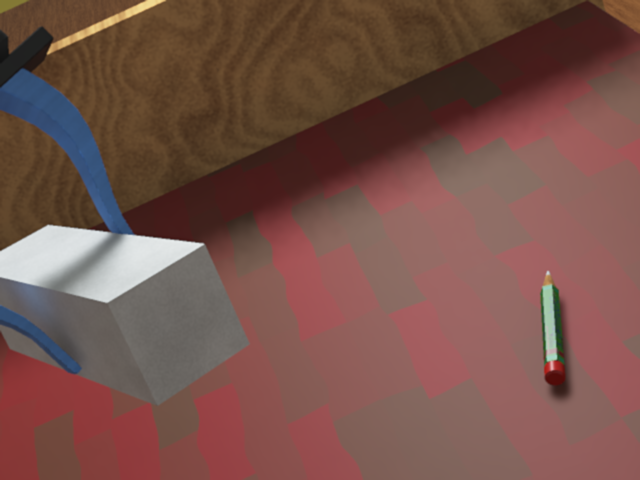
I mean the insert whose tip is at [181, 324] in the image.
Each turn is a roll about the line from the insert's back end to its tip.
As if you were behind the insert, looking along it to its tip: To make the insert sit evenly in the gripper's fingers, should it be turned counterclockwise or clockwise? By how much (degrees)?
Clockwise, 16°
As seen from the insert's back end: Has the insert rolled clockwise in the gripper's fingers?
No
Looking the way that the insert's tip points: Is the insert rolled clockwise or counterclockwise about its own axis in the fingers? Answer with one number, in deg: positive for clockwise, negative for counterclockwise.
-16
